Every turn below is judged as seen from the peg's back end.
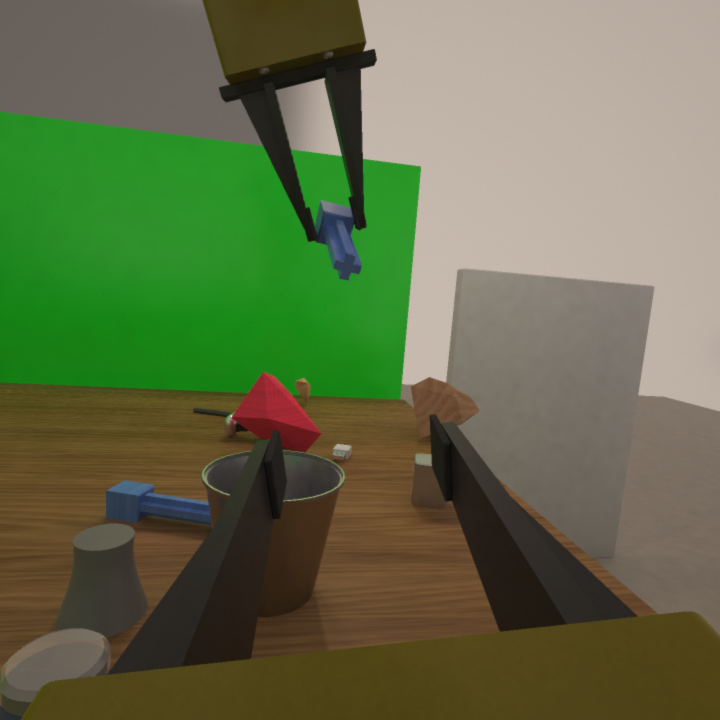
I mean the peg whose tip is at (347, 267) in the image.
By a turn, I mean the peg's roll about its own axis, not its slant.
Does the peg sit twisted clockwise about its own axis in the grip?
no
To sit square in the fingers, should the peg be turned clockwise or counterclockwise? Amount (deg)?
28° clockwise
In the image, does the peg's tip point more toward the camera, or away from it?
toward
